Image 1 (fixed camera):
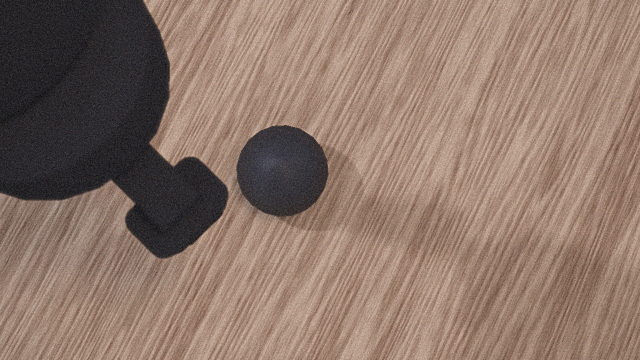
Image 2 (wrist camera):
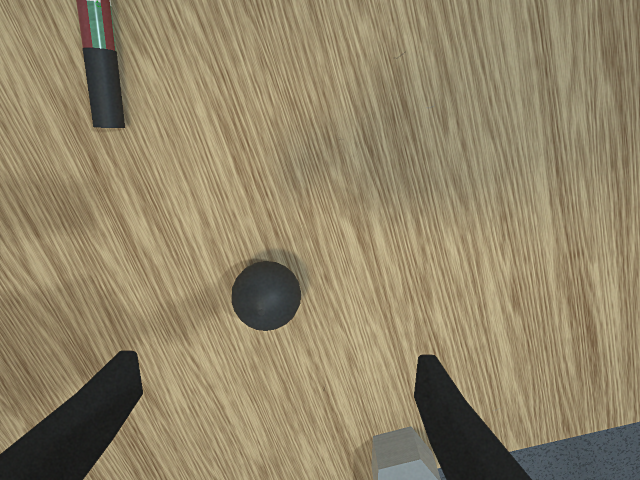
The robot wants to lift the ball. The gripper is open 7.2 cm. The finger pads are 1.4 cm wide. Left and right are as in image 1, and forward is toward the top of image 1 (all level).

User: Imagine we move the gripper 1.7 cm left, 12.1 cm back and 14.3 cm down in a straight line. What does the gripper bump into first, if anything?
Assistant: The marker
